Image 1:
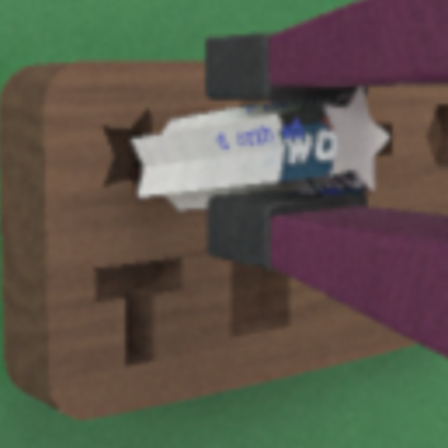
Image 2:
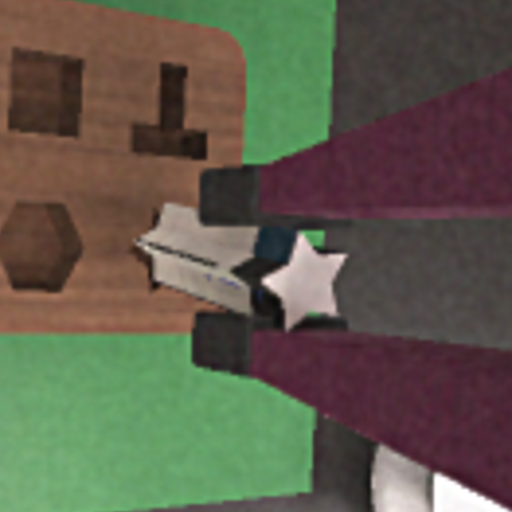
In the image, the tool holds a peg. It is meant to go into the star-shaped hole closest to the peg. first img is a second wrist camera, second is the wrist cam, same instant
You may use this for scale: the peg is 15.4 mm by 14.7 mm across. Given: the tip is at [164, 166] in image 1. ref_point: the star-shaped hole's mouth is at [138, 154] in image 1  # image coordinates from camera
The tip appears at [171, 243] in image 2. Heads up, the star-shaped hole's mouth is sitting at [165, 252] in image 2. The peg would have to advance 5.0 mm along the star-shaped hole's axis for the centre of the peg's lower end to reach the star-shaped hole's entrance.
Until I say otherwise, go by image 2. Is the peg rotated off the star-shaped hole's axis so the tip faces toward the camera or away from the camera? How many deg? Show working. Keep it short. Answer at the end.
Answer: If it were straight, the peg would be seen about 36° from end-on
It's seen about 30° from end-on
Its back end leans 36 - 30 = 6° toward the camera, so its tip points away from the camera
So: 6° away
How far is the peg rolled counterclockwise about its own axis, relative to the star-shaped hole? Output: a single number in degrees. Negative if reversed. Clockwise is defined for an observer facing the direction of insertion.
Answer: 0
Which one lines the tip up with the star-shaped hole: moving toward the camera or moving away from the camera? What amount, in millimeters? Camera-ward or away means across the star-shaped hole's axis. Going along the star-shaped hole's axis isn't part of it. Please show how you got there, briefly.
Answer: Image 2: tip at [171, 243], star-shaped hole at [165, 252]
Image 1: tip at [164, 166], star-shaped hole at [138, 154]
Let g be the gap along the axis, d the offset away from image 2's camera, and s the offset downward in image 2
s ≈ -1.9 mm
In image 2 it looks 1.2 mm out along the axis: 0.58 g + 0.81 d + 0.01 s = 1.2
In image 1 it looks 4.7 mm out along the axis: 0.56 g - 0.82 d - 0.11 s = 4.7
Solving: g = 5.0 mm, d = -2.1 mm
So: 2.1 mm away
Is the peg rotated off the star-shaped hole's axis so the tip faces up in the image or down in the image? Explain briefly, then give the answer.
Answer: Tip at [171, 243]
30 mm back along its center line: [261, 269]
If it were straight, that would be at [280, 245]
The difference has a component of 25.1 px down in the image
At about 6.14 px/mm, that's 25.1 / 6.14 = 4.1 mm
Its back end leans asin(4.1 / 30) = 8° that way, so its tip points up in the image
So: Up
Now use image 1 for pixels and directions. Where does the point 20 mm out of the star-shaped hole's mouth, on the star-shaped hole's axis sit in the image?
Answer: [208, 160]
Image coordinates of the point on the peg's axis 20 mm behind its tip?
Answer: [248, 154]
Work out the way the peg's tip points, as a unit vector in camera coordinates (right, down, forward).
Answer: [-0.54, 0.10, 0.84]
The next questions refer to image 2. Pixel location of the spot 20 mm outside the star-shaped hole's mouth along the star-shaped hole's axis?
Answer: [230, 254]
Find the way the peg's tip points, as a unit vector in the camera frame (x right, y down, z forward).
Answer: [-0.33, -0.17, 0.93]
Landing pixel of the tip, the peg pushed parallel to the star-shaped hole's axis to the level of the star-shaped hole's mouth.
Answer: [156, 242]
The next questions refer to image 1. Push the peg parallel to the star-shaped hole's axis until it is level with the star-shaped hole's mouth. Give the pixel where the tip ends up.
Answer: [148, 164]
